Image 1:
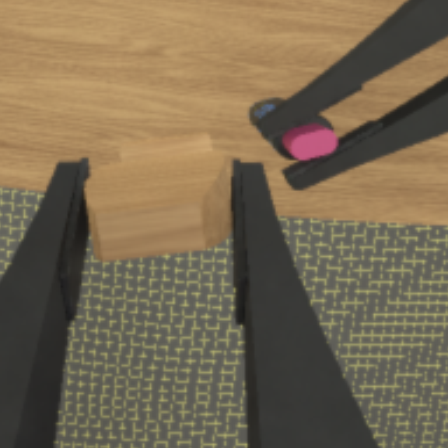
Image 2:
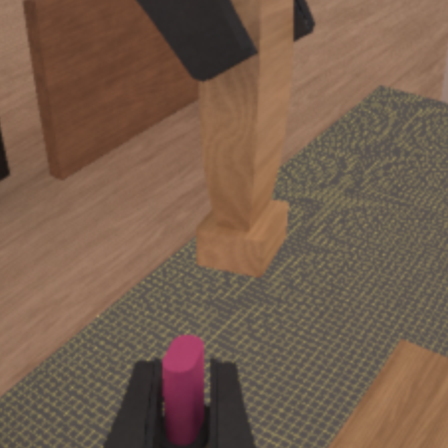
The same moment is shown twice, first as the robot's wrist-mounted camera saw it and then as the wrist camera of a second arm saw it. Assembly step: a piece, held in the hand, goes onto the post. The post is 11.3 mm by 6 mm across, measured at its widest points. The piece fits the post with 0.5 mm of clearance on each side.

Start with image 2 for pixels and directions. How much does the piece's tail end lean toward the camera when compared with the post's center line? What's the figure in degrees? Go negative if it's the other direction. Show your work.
If it were straight, the piece would be seen about 61° from end-on
It's seen about 61° from end-on
Its tail end leans 61 - 61 = 0°
Answer: 0
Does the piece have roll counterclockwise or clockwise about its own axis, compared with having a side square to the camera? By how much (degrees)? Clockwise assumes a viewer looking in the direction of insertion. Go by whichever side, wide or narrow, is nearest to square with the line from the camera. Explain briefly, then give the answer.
Across its leading end, its midline runs from (211, 244) to (274, 256)
Square to the camera, that would run from (209, 249) to (276, 251)
So it's rolled about 18° clockwise
Answer: Clockwise, 18 degrees
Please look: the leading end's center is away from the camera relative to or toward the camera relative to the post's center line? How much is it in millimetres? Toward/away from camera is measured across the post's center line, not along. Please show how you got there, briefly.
Leading end at (242, 250), post at (183, 352)
Gap along the axis ≈ 3.7 mm
Pushed straight on, it lands at (242, 264)
Its miss has a component of 87.5 px away from the camera
Scale that way ≈ 2.73 px/mm
Offset = 87.5 / 2.73 = 32.1 mm
Answer: Away, 32.1 mm
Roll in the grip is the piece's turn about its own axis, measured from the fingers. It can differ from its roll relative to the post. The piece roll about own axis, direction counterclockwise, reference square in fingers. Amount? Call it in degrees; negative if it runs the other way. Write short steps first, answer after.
Across its leading end, its midline runs from (211, 244) to (274, 256)
Square in the fingers, that would run from (213, 242) to (273, 258)
So it's rolled about 8° counterclockwise
Answer: 8
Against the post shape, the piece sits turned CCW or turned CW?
CW
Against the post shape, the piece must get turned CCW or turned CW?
CCW
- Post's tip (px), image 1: (314, 144)
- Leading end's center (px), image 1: (170, 168)
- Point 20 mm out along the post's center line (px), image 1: (328, 154)
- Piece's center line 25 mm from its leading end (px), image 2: (246, 142)
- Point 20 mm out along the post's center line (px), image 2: (180, 257)
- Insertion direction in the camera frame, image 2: [-0.01, 0.89, 0.46]
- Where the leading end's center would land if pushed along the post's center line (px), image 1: (171, 166)
